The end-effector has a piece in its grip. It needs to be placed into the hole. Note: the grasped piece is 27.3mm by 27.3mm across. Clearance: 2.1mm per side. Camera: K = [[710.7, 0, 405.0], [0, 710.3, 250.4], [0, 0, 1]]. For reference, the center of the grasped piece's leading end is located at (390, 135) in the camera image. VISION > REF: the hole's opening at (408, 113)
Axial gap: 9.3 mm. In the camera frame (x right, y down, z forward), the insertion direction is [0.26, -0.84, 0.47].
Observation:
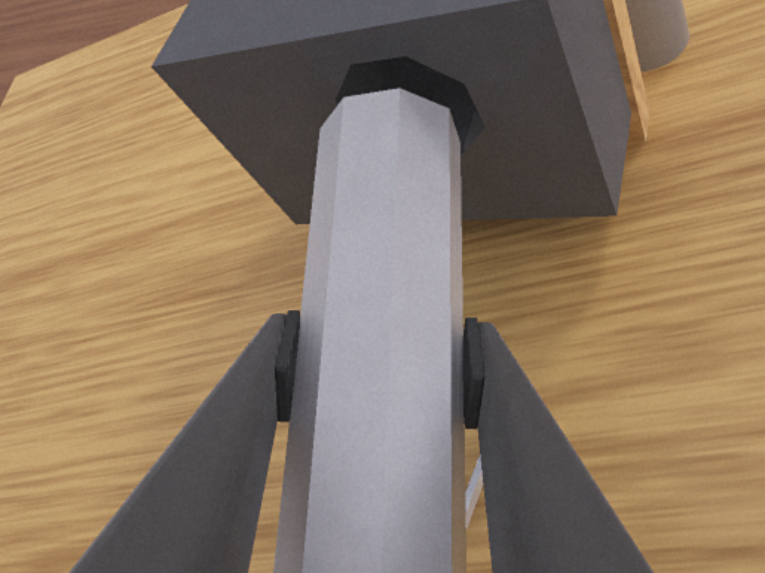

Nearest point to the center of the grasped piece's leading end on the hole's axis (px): (397, 146)

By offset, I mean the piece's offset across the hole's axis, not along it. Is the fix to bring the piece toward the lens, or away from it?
Away from the lens, 2.6 mm.

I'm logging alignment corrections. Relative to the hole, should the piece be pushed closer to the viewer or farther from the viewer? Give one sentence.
It should be pushed farther from the viewer.
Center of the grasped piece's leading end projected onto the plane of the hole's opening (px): (402, 103)
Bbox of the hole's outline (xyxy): [337, 57, 482, 160]
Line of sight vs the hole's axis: 51 degrees
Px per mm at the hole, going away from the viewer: 2.9
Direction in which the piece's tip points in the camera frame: [0.03, -0.88, 0.48]

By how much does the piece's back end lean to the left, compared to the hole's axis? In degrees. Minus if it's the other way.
-13

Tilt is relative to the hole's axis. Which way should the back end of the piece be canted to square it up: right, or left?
It should be canted left.
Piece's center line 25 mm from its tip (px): (386, 239)
